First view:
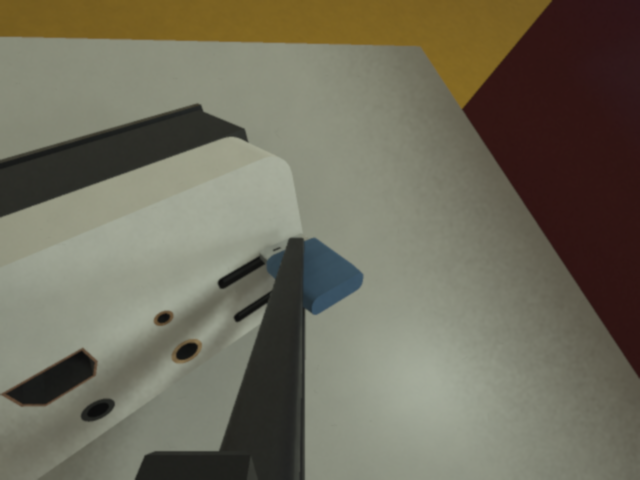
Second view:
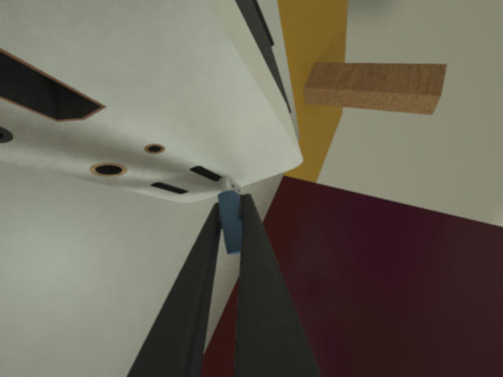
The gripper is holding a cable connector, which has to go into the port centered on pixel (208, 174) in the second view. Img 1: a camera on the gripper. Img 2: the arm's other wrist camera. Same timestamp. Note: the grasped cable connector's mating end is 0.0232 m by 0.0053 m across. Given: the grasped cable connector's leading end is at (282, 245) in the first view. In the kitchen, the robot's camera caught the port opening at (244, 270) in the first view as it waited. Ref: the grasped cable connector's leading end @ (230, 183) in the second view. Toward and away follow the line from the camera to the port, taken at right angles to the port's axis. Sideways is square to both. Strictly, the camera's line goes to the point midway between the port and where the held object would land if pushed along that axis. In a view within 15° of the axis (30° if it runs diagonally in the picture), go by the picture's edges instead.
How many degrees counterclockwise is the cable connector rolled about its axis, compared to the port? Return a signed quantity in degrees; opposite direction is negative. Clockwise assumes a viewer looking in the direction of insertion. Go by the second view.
-8
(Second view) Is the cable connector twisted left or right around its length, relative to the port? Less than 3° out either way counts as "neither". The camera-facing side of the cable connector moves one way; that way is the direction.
right
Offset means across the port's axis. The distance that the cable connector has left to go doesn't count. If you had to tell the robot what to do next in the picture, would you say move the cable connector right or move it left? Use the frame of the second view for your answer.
I'd say move it left.
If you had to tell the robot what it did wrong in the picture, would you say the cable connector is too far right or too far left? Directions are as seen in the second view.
I'd say it's too far right.
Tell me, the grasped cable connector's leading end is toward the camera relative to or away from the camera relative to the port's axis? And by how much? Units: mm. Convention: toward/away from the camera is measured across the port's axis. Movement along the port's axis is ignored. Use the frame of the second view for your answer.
away, 17.0 mm
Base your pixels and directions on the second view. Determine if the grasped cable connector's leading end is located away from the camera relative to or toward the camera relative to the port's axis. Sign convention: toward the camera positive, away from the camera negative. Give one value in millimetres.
-17.0
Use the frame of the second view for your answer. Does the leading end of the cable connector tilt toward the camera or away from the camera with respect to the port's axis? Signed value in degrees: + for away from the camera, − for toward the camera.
0
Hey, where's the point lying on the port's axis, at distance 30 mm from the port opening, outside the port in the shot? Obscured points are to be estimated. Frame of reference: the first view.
(284, 312)
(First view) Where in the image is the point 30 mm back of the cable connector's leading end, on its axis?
(325, 281)
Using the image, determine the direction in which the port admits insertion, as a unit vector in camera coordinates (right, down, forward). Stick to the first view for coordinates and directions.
[-0.64, -0.43, 0.64]
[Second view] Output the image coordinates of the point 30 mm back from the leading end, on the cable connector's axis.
(239, 236)
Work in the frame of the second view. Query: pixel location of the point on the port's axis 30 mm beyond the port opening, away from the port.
(218, 235)
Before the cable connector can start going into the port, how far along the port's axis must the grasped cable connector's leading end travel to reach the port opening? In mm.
0.3 mm
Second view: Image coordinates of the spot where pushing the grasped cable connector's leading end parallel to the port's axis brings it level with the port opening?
(230, 182)
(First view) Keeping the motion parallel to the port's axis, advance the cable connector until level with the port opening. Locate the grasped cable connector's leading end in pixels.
(281, 245)
